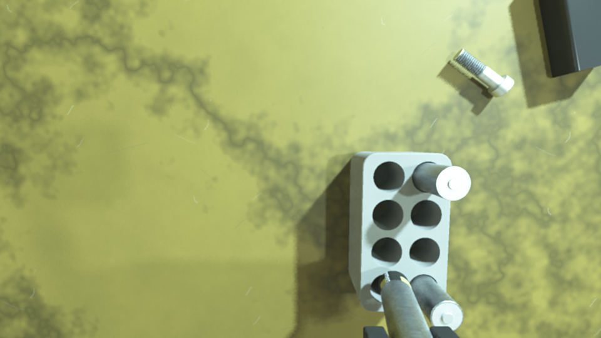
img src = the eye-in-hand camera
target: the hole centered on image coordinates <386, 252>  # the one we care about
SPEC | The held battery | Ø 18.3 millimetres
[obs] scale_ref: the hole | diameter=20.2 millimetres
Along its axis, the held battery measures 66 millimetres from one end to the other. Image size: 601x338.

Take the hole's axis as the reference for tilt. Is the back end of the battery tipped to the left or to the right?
left
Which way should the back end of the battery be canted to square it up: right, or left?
It should be canted right.
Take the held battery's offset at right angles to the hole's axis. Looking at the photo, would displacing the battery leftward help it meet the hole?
Yes
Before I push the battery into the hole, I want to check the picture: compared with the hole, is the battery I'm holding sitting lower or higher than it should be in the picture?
lower
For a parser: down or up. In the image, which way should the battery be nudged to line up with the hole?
up
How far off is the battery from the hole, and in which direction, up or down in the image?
16.6 mm down
